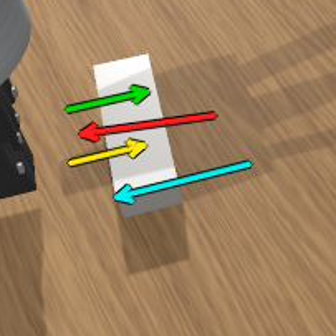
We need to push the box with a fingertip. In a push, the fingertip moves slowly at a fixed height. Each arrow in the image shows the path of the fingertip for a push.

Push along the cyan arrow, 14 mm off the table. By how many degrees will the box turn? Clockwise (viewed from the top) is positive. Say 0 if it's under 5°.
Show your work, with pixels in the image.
The push goes from (248, 164) to (117, 197).
In the image, it goes mostly left.
The center of mass is at (136, 132). Projected to the push's height, it's at (135, 128).
The push's line passes below the center of mass.
Pushing left, below the center of mass, turns it clockwise.
Answer: 43
